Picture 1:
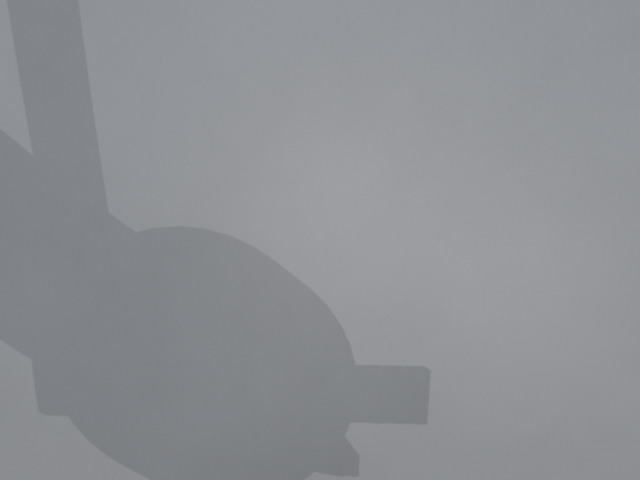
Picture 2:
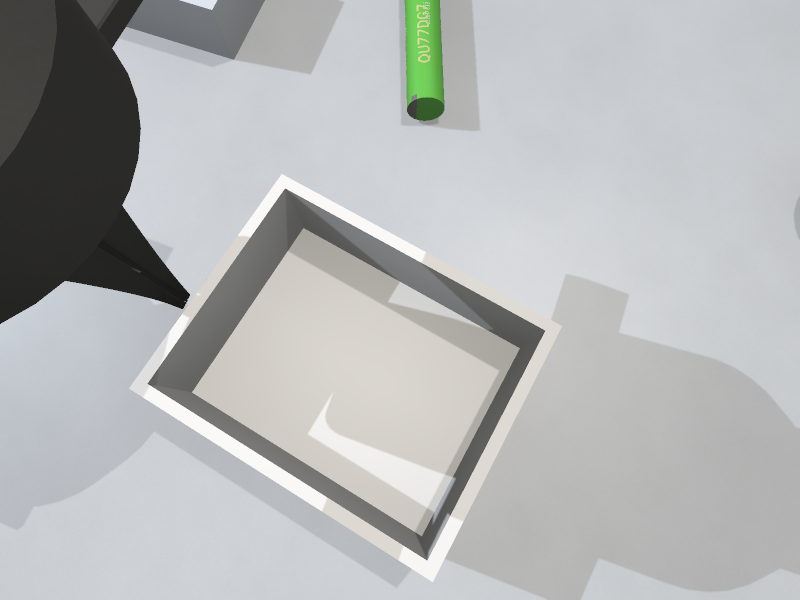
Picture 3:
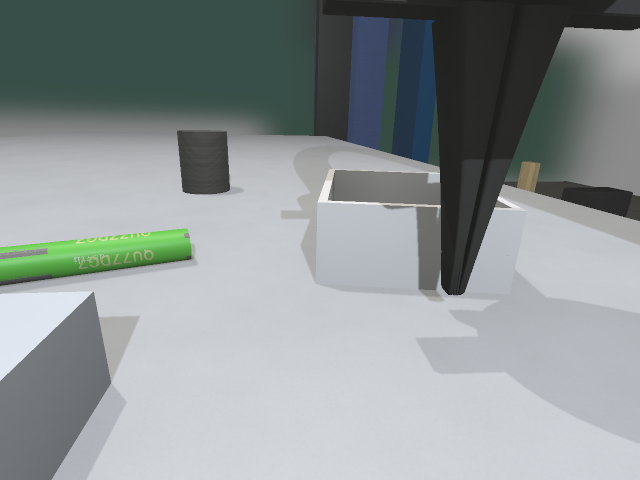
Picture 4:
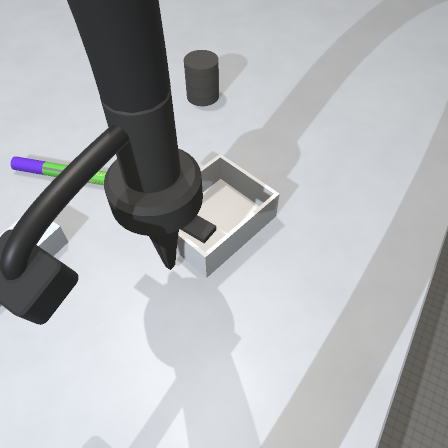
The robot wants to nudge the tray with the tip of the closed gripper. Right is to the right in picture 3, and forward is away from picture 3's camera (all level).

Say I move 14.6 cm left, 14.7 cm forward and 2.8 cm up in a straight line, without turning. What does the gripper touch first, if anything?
The tray
